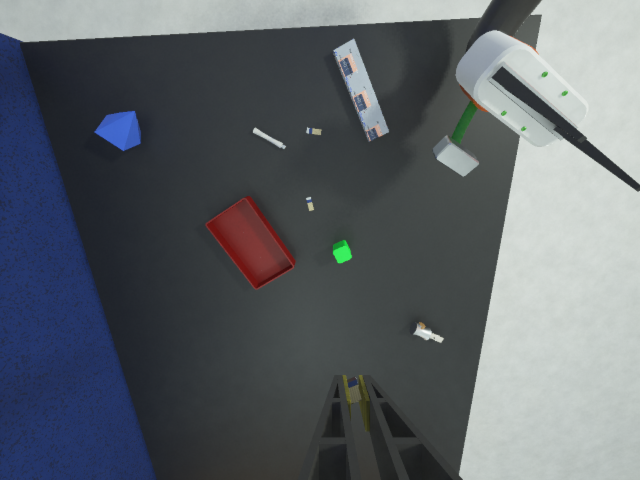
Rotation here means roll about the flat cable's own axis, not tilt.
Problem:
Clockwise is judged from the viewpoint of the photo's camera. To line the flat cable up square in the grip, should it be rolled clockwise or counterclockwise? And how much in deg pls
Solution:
clockwise, 21°
